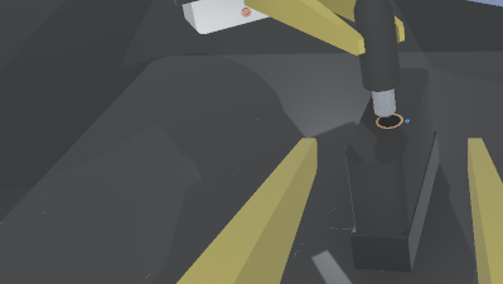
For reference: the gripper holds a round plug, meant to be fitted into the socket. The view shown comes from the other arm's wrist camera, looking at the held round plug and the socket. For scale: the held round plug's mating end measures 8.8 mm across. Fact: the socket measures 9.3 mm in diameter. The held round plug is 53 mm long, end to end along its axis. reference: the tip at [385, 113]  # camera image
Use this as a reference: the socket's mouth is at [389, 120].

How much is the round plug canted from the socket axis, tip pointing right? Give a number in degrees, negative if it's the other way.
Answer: 0
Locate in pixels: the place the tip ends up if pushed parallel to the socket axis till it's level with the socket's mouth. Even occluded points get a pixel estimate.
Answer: [386, 118]
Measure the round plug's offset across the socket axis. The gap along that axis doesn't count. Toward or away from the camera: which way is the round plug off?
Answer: Away from the camera
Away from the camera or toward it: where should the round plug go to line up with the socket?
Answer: Toward it
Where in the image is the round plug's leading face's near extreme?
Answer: [385, 117]
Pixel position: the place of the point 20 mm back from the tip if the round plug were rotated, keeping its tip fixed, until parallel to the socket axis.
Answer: [381, 70]
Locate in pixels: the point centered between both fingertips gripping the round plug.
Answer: [382, 40]
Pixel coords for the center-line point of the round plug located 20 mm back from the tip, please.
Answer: [380, 69]
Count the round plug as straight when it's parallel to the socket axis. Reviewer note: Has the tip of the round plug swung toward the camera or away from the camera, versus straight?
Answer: The tip has swung 3° toward the camera.
